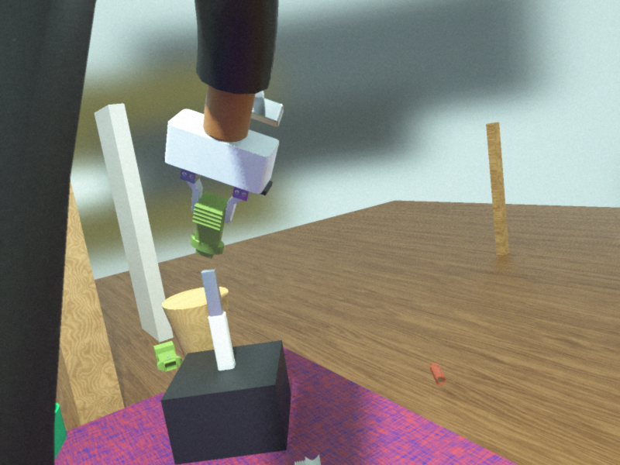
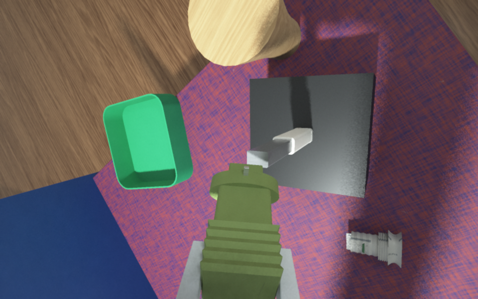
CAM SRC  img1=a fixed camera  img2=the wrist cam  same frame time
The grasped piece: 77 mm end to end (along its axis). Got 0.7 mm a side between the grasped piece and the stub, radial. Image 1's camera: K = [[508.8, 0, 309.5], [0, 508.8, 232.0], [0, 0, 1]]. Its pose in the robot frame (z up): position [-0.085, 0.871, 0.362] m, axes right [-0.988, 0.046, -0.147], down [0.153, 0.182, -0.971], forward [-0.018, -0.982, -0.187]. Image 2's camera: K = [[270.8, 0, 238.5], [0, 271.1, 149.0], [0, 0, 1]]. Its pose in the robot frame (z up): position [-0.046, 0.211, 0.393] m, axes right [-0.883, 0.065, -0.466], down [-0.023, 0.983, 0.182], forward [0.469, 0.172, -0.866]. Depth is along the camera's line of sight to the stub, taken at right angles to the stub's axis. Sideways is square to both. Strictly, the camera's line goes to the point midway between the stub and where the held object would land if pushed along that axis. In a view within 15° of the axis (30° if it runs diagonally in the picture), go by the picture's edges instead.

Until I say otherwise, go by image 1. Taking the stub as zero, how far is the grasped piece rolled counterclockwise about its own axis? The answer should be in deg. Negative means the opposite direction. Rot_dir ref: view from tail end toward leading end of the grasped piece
-11
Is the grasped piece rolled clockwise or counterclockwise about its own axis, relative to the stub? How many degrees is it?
11° clockwise
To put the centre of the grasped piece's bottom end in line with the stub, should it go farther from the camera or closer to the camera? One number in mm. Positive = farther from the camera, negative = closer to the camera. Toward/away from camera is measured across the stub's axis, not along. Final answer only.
+4.5
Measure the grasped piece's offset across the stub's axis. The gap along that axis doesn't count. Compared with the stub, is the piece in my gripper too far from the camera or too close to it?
It's too close to the camera.
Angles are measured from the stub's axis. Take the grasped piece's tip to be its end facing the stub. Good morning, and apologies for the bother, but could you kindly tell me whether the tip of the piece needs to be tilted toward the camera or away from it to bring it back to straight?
Toward
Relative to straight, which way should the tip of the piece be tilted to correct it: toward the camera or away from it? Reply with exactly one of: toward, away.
toward
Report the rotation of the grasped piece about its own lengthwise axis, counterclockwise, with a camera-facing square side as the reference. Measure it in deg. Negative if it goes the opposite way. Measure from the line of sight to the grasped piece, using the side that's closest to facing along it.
-16
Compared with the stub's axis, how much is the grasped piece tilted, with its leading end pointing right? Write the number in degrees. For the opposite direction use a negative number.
-15
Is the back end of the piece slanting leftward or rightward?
It slants rightward.
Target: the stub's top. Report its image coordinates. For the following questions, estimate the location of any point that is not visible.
(208, 270)
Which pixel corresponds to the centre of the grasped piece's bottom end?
(205, 252)
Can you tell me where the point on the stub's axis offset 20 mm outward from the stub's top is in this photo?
(205, 255)
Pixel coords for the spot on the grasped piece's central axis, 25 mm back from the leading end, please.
(208, 236)
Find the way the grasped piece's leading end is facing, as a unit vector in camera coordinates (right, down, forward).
[-0.24, 0.78, 0.58]
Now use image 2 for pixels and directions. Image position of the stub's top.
(257, 159)
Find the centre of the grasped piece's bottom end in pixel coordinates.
(245, 173)
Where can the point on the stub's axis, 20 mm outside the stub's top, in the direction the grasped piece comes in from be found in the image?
(245, 165)
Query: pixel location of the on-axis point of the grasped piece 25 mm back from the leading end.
(243, 201)
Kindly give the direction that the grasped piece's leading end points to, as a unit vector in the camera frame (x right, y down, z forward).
[0.05, -0.59, 0.81]
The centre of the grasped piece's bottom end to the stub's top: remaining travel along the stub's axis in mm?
24.1 mm
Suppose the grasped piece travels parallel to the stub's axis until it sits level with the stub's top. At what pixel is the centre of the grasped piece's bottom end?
(259, 164)
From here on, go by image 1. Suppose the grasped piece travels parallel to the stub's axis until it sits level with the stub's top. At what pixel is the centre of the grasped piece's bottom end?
(209, 271)
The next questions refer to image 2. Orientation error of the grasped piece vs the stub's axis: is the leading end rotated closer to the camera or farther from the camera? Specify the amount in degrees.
6° farther
